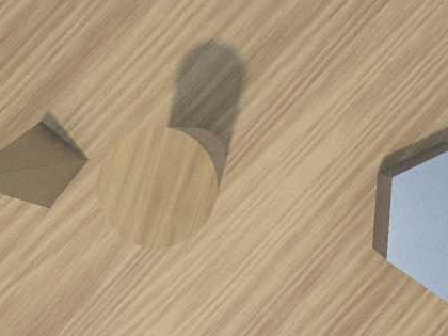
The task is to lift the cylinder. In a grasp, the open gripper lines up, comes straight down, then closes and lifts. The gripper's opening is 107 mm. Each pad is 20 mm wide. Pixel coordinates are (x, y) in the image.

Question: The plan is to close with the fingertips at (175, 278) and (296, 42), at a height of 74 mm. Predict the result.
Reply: A finger catches its edge, and pushes it aside.
